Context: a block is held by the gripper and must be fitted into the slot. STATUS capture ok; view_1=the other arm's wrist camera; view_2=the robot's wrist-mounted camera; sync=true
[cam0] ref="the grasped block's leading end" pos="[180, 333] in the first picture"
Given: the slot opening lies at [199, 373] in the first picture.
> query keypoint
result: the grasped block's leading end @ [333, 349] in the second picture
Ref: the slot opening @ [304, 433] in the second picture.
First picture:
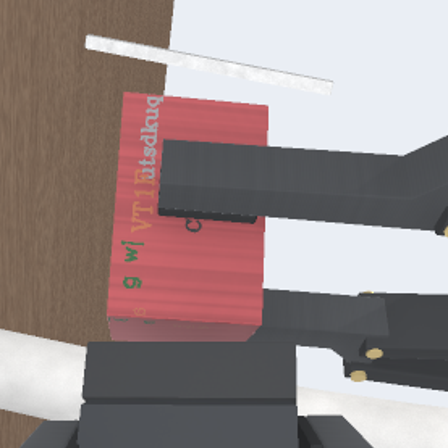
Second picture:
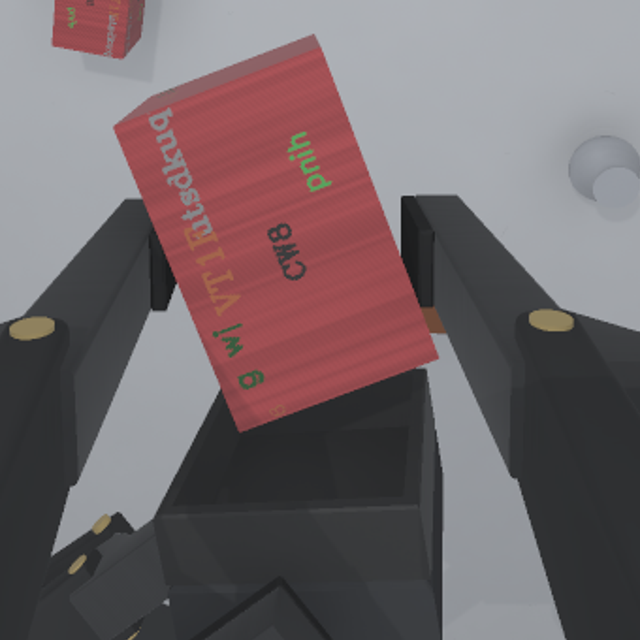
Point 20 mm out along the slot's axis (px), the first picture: [202, 292]
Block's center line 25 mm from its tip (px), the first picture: [185, 233]
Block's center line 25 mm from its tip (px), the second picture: [283, 220]
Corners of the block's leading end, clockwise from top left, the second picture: [250, 341], [409, 281], [439, 359], [239, 433]
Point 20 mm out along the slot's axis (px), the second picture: [285, 324]
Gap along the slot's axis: 12.1 mm
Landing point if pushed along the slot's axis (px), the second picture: [344, 413]
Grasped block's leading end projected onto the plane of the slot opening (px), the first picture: [177, 381]

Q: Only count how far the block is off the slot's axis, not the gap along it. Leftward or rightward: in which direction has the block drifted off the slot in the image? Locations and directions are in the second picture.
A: Rightward

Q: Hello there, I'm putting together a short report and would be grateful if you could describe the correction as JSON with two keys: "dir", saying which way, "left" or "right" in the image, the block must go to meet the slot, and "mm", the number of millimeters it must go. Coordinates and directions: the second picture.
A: {"dir": "left", "mm": 7.5}

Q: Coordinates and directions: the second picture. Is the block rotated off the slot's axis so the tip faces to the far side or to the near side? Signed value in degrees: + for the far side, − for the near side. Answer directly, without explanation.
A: -1

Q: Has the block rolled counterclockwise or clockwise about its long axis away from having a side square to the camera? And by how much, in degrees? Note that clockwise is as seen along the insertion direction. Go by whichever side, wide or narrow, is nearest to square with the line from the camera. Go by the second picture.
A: Clockwise, 7°

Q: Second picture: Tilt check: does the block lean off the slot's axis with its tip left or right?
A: Right

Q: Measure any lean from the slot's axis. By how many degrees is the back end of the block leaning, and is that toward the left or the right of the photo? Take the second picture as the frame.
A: 11°, toward the left.

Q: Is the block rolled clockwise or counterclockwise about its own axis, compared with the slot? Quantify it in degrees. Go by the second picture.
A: Counterclockwise, 11°

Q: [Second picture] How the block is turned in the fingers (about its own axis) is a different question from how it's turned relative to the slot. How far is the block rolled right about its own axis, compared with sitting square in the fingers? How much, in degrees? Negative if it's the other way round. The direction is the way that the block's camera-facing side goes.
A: 0

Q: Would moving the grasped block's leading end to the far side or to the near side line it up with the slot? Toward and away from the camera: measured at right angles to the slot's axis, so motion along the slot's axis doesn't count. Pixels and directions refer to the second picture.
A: Near side

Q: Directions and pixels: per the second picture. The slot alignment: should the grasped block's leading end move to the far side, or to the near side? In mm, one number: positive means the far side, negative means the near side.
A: -4.1
